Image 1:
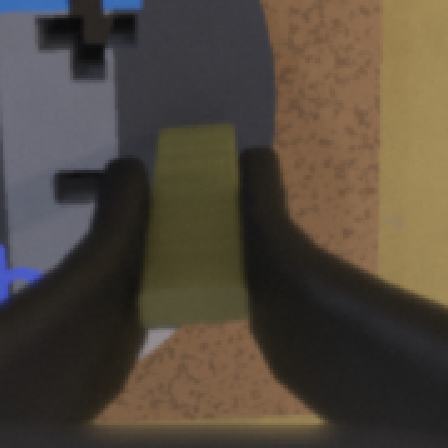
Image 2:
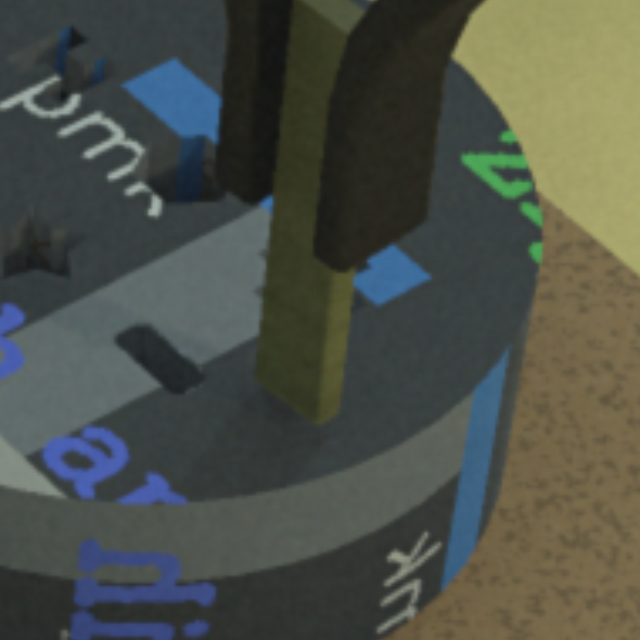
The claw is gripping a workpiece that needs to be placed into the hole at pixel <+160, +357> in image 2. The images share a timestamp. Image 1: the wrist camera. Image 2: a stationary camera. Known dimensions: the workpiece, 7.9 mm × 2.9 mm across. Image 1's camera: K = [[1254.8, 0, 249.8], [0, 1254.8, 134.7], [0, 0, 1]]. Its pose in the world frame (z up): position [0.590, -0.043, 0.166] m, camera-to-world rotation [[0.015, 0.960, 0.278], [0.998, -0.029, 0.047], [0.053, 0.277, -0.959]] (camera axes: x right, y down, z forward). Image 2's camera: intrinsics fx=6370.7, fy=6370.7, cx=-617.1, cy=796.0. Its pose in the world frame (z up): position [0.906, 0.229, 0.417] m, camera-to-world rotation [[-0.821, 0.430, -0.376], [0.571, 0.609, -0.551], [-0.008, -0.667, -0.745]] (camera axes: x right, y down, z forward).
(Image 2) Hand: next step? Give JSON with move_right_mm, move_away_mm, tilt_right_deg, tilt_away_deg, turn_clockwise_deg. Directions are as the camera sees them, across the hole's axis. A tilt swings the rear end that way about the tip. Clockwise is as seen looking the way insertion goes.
{"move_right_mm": -11.7, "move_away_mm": 4.0, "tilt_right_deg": 1, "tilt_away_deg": 0, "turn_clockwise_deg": 3}
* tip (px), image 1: (197, 139)
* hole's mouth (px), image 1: (94, 187)
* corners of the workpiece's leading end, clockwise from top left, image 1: (158, 128), (233, 123), (235, 149), (160, 155)
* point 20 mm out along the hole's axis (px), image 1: (80, 256)
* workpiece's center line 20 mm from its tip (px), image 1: (195, 203)
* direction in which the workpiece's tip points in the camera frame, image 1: [-0.03, -0.29, 0.96]
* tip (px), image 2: (296, 394)
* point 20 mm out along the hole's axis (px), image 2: (180, 183)
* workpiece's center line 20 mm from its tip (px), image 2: (315, 218)
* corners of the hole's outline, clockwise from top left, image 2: (110, 337), (144, 319), (210, 378), (175, 396)
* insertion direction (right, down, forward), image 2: [0.01, 0.67, 0.74]
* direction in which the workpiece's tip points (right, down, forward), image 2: [0.03, 0.67, 0.74]
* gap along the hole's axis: 1.5 mm
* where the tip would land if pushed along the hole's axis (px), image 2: (294, 406)
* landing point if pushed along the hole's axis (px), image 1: (196, 135)
